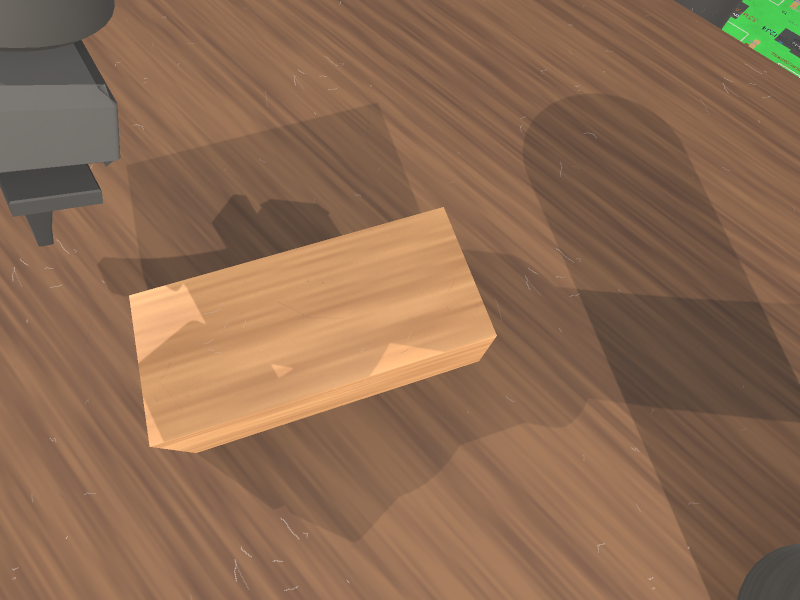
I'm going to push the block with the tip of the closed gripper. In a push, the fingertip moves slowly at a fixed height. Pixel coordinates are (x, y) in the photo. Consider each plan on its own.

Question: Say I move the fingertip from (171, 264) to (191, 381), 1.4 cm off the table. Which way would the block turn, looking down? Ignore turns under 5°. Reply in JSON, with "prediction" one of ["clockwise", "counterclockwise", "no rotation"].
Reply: {"prediction": "counterclockwise"}

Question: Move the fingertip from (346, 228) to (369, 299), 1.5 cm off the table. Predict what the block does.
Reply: It slides, and turns clockwise by about 20° (seen from above).

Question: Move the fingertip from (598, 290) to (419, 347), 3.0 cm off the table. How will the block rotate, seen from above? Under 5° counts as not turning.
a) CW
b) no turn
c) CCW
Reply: a

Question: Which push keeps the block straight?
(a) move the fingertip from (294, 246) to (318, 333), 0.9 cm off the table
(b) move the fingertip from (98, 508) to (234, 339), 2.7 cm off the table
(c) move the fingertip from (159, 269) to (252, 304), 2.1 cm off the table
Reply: (a)

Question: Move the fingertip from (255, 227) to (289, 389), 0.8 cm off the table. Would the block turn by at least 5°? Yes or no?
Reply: Yes

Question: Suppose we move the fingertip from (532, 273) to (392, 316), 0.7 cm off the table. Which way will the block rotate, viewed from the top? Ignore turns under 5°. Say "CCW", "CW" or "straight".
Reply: straight

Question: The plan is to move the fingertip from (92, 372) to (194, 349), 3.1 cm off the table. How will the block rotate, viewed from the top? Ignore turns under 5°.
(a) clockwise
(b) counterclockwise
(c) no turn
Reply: c

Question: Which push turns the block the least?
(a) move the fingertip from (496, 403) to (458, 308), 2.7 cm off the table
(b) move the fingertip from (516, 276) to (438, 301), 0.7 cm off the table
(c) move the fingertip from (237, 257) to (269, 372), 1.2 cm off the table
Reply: (b)
